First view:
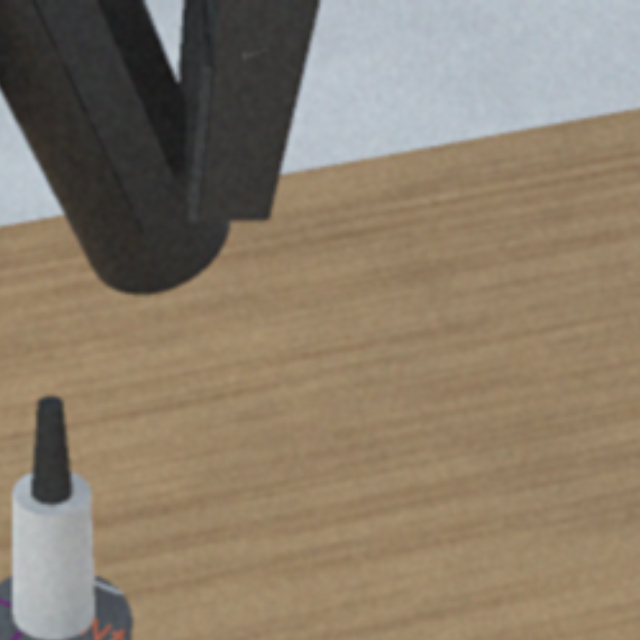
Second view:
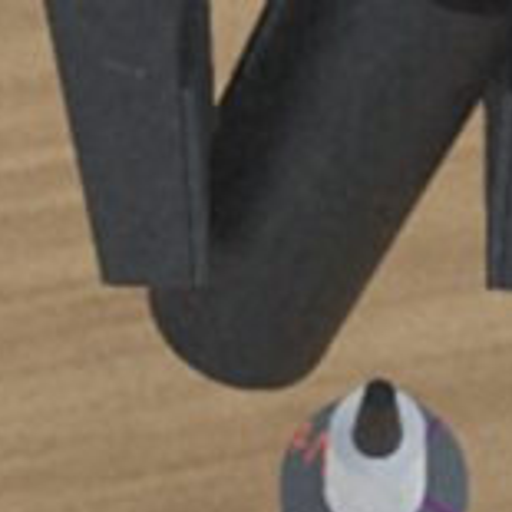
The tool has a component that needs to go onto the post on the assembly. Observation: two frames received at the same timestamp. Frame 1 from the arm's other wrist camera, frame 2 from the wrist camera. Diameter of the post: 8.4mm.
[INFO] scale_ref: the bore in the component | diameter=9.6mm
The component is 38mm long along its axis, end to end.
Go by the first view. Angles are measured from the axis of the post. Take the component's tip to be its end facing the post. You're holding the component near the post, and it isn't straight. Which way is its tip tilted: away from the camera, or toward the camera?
away

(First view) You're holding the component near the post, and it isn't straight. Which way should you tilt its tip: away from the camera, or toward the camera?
toward

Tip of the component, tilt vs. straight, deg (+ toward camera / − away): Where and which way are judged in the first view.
-18°

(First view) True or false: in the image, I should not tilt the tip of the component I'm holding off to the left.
False

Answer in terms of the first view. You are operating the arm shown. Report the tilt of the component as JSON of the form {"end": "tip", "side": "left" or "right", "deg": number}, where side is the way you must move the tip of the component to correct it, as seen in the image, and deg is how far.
{"end": "tip", "side": "left", "deg": 19}

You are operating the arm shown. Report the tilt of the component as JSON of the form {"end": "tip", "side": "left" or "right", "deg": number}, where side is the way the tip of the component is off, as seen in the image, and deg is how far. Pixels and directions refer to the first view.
{"end": "tip", "side": "right", "deg": 19}

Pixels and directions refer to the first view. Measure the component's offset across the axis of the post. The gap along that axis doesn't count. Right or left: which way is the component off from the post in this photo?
It's off to the right.

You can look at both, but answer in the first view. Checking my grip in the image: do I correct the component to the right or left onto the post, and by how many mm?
Left, 9.9 mm
